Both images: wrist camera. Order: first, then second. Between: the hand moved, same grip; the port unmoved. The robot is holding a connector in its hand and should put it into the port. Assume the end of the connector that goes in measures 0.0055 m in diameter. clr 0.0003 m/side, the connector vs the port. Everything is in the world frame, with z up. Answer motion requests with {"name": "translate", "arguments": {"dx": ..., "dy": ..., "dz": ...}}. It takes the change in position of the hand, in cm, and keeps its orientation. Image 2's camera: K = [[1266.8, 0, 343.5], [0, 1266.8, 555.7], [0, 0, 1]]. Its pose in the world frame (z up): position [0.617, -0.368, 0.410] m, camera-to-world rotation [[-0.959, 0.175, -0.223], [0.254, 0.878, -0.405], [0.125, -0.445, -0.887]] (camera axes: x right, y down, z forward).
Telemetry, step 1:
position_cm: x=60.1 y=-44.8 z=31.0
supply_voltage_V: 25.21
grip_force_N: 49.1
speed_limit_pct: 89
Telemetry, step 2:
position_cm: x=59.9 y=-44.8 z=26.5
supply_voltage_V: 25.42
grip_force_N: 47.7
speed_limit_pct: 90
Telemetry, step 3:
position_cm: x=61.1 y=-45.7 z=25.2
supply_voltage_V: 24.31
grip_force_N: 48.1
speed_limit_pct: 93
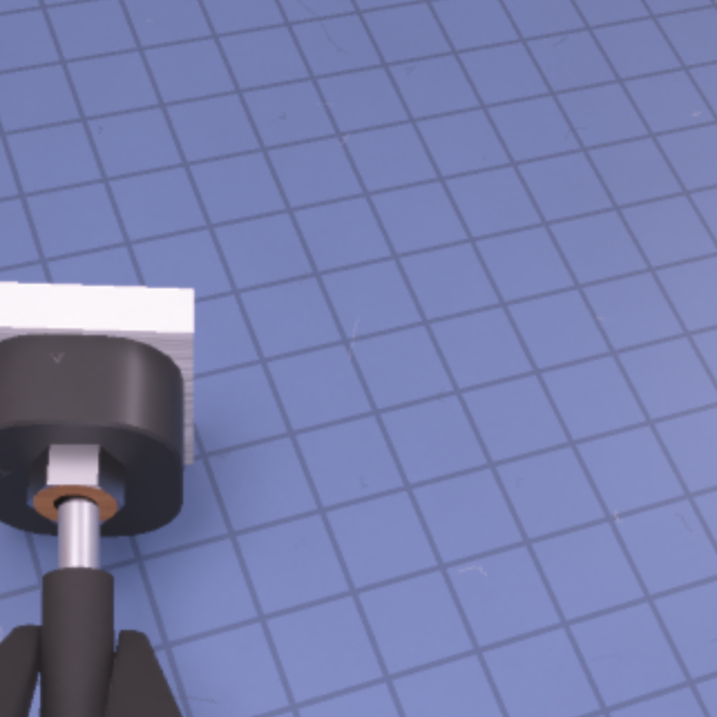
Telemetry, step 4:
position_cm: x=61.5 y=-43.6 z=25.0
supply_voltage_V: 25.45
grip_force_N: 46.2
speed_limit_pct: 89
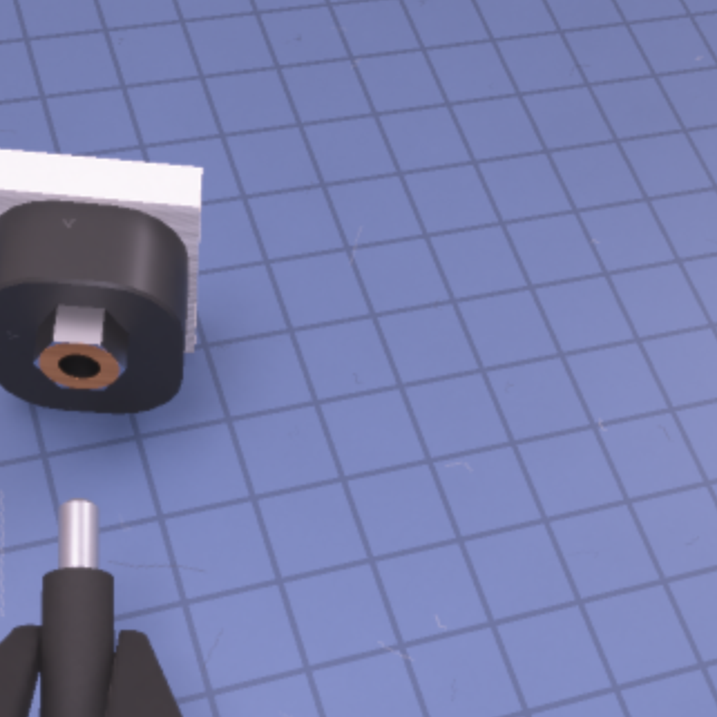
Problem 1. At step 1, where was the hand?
x=60.1 y=-44.8 z=31.0
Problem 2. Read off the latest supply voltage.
25.45 V
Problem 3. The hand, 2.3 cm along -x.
{"name": "translate", "arguments": {"dx": -2.3, "dy": 0.0, "dz": 0.0}}
